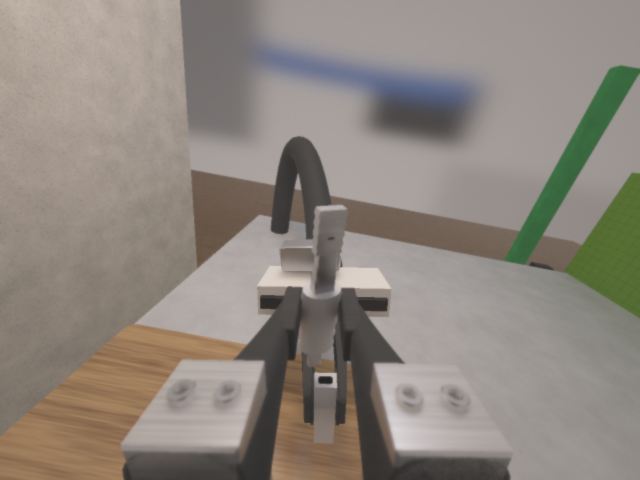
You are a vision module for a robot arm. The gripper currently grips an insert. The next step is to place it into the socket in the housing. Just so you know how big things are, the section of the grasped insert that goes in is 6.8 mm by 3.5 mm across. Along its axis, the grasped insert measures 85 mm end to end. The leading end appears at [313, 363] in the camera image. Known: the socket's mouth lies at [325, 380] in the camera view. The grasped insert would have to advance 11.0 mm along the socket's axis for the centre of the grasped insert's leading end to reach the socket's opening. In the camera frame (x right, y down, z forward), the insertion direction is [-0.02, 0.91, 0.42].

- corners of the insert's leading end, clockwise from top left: [306, 362], [318, 358], [320, 364], [308, 368]
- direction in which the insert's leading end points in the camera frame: [-0.09, 0.86, 0.50]
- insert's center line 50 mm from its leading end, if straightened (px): [314, 281]
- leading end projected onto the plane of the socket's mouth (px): [313, 377]
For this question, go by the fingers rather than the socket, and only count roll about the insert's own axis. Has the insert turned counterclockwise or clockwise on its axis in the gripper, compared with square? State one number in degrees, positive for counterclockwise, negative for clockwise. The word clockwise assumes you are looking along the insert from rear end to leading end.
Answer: 23
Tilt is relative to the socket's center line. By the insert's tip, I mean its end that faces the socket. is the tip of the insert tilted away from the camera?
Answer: yes
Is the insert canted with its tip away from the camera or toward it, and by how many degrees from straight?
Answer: Tip away from the camera, 5°
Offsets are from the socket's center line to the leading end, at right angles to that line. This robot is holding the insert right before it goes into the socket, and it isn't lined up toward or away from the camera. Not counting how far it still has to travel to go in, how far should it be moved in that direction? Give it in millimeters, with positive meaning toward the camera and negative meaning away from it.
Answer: +1 mm
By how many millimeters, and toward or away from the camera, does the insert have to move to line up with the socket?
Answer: 1 mm toward the camera.
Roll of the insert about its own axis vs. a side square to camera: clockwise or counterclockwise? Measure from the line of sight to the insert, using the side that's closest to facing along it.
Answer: counterclockwise
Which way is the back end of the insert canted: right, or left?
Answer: It's canted right.
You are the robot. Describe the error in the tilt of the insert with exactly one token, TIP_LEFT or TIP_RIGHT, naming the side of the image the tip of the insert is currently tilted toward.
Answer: TIP_LEFT
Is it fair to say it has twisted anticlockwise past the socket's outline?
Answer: Yes
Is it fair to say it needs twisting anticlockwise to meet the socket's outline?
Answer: No
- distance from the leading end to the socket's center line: 7 mm
